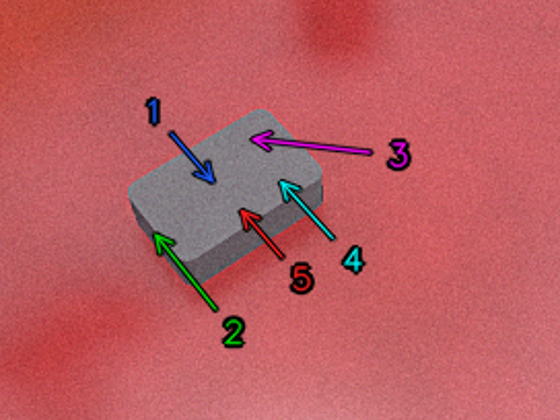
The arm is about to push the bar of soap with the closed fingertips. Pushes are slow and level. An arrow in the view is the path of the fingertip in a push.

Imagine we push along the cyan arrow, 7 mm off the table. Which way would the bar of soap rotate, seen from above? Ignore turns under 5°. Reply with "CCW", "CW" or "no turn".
CCW
